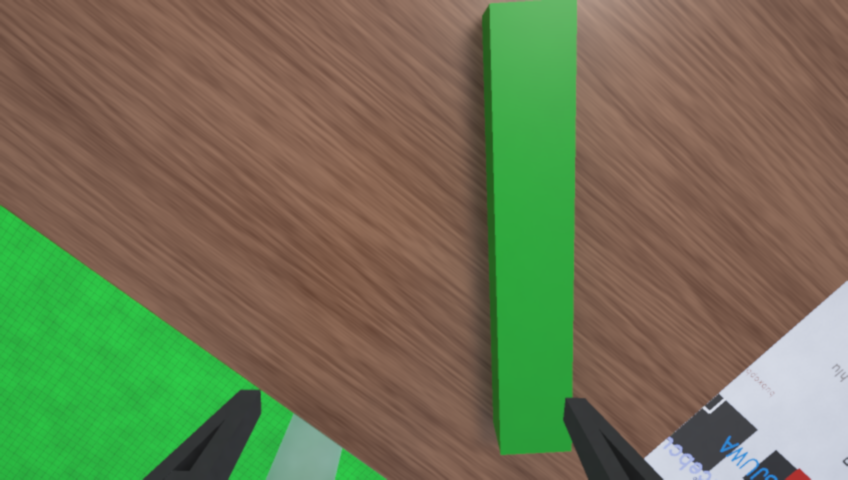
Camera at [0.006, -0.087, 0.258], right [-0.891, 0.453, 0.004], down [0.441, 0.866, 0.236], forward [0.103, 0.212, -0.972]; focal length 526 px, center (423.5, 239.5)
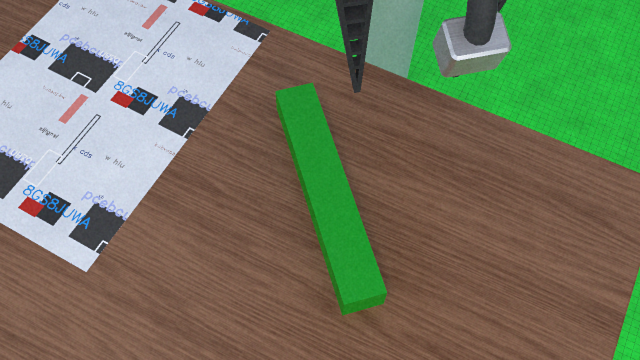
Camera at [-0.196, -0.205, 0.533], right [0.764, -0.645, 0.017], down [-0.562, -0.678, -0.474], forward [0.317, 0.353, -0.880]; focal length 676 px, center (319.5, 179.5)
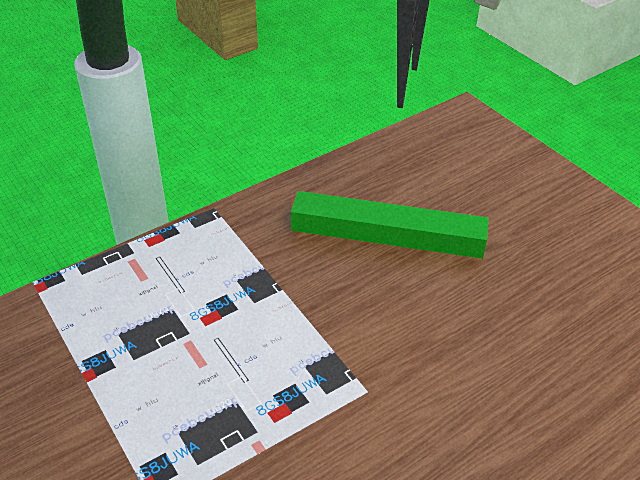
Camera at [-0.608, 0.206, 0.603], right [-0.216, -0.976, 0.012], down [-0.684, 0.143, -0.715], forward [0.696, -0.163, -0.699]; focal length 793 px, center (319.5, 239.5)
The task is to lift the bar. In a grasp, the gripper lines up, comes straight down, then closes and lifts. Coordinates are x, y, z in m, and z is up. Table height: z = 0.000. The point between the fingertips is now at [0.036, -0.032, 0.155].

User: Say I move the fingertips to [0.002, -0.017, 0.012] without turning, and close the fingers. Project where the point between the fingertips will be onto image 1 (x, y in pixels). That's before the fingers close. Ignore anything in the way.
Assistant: [494, 240]

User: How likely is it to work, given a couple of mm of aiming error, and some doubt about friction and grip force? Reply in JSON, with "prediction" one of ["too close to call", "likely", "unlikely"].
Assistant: {"prediction": "too close to call"}

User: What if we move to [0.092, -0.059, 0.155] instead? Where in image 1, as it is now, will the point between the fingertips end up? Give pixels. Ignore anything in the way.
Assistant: [123, 411]

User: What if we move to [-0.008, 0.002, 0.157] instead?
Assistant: [661, 452]

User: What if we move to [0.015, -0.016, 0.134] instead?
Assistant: [513, 379]

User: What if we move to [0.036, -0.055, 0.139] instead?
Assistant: [369, 290]

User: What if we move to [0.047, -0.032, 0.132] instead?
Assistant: [377, 376]

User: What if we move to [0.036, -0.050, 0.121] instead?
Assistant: [385, 286]
